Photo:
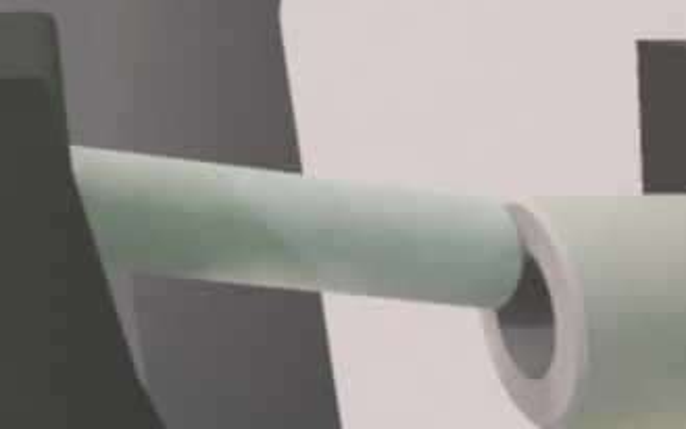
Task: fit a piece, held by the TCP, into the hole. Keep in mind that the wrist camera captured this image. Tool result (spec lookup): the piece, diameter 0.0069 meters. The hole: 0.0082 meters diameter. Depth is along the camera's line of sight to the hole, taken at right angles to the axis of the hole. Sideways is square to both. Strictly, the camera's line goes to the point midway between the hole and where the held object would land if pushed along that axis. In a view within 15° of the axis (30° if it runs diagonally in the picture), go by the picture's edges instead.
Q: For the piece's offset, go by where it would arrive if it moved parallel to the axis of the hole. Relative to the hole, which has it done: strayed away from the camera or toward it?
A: away
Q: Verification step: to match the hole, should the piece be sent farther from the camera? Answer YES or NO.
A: NO
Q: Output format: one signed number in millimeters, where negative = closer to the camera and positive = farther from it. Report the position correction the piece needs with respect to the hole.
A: -0.9
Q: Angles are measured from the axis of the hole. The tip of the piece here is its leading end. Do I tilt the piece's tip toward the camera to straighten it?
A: Yes.
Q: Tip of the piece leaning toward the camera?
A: No
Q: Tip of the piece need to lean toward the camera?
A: Yes
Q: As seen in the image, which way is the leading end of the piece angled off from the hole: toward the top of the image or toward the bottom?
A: bottom
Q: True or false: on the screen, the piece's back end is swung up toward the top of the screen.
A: True
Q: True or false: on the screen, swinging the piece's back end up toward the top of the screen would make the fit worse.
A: True
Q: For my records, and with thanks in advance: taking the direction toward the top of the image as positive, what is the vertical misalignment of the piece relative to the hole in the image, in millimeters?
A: +3.4 mm
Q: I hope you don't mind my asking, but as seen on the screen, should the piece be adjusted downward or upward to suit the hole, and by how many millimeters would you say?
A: Downward, 3.4 mm
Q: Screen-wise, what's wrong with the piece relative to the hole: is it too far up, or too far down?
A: It's too far up on the screen.
